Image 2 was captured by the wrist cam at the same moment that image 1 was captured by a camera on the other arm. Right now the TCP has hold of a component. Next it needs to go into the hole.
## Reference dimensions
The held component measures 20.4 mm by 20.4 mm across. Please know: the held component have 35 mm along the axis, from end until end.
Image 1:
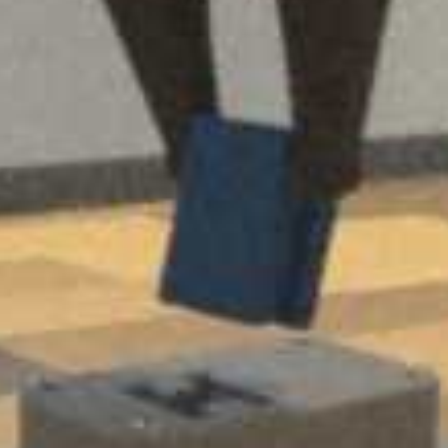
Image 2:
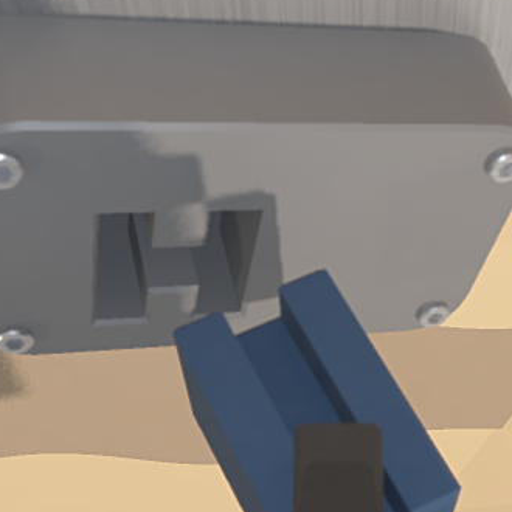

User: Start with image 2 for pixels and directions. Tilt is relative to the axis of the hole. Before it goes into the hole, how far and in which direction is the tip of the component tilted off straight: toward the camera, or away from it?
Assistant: 3° toward the camera
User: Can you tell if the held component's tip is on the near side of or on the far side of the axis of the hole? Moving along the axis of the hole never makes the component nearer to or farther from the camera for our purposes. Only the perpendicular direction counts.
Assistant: far side
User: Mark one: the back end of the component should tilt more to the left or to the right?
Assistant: left
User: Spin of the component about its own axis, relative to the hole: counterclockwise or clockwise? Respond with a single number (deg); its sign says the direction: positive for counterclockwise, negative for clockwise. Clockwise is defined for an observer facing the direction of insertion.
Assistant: 13
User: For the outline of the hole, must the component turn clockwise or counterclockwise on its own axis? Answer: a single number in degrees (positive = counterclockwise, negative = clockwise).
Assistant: -13
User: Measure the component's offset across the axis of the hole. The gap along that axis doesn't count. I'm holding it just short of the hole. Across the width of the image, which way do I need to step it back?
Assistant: To the left.
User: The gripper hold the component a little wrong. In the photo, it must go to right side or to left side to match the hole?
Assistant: Left side
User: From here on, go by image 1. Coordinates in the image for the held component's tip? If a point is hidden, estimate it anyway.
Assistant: (233, 316)
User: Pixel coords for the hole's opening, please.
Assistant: (202, 394)
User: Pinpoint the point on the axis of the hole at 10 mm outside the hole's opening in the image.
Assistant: (204, 340)
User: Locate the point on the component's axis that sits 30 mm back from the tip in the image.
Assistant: (268, 152)
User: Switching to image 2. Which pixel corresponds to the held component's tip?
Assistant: (252, 340)
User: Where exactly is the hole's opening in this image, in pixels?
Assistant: (176, 270)
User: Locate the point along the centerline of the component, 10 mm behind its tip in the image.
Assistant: (286, 400)
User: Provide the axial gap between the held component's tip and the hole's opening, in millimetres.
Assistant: 13 mm
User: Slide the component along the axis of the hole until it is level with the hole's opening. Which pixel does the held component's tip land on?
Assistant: (232, 263)
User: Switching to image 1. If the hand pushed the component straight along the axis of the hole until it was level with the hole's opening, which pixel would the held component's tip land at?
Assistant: (231, 386)
